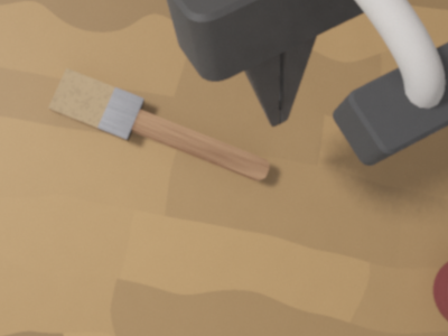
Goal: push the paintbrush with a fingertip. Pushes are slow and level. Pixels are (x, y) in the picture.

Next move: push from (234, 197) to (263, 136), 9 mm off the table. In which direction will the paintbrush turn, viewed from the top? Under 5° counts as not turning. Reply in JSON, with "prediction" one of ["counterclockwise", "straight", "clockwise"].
{"prediction": "counterclockwise"}
